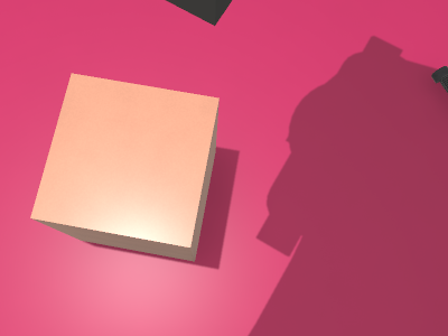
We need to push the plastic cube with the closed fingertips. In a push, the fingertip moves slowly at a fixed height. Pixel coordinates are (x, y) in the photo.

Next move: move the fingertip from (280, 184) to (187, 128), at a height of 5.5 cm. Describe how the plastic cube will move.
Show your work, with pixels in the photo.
In the photo, it goes mostly left.
The center of mass is at (140, 178). Projected to the push's height, it's at (131, 163).
The push's line passes above the center of mass.
Pushing left, above the center of mass, turns it counterclockwise.
Answer: It slides, and turns counterclockwise by about 15° (seen from above).
